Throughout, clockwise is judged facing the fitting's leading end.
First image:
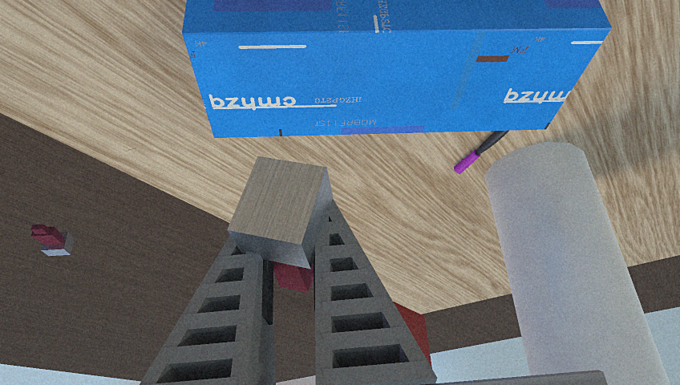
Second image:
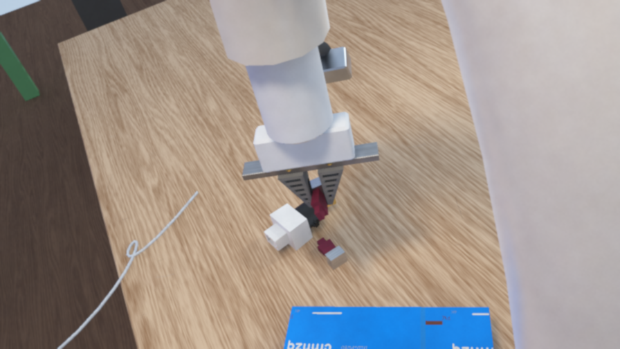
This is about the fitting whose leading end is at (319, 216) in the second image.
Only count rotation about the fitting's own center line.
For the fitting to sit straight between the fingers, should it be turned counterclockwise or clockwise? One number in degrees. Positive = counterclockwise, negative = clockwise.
-18
